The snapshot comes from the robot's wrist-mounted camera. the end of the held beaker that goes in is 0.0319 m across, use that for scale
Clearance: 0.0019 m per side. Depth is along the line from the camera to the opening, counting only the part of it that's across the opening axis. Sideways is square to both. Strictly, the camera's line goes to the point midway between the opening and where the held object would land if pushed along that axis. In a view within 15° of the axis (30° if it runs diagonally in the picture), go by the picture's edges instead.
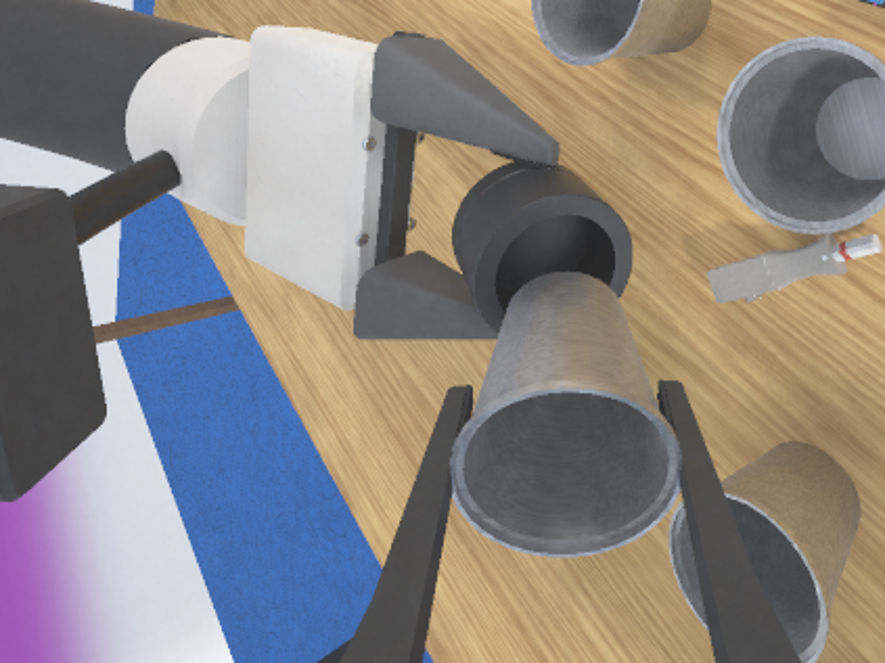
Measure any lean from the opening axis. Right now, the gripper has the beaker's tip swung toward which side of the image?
Right
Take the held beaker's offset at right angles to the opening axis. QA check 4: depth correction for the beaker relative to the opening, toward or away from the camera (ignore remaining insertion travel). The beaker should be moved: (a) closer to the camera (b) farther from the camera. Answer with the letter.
a
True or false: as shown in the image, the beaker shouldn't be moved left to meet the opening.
True
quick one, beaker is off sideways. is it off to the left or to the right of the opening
to the left
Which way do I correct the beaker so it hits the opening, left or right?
right
